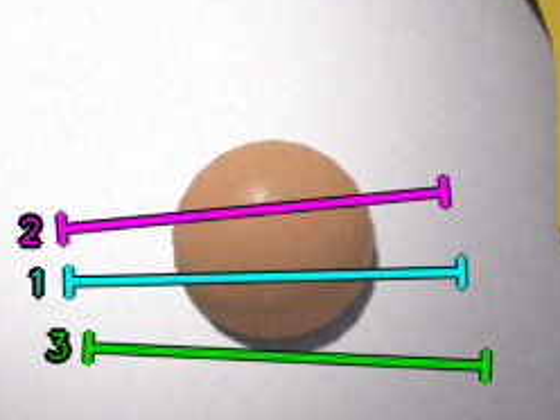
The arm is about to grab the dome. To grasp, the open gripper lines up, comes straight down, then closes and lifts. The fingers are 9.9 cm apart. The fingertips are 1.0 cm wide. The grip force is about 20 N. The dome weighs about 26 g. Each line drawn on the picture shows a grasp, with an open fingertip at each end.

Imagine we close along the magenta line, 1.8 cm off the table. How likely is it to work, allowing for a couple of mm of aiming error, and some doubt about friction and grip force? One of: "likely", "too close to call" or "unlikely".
unlikely
